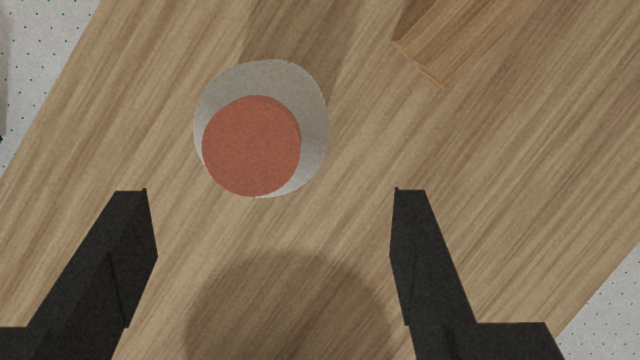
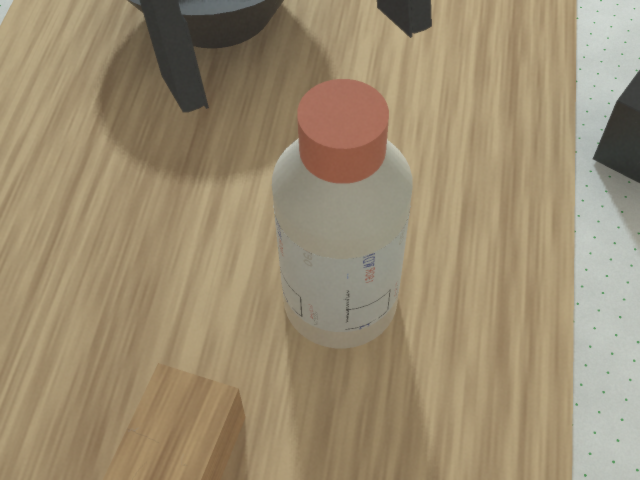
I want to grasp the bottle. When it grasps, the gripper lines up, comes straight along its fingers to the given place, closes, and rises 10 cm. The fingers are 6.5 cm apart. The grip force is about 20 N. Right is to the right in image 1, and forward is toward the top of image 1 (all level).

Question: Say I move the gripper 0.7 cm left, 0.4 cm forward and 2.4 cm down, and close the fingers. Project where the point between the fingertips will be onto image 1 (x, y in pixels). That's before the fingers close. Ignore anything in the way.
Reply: (254, 185)

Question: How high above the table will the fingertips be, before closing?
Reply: 10.2 cm

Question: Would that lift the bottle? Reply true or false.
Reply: true
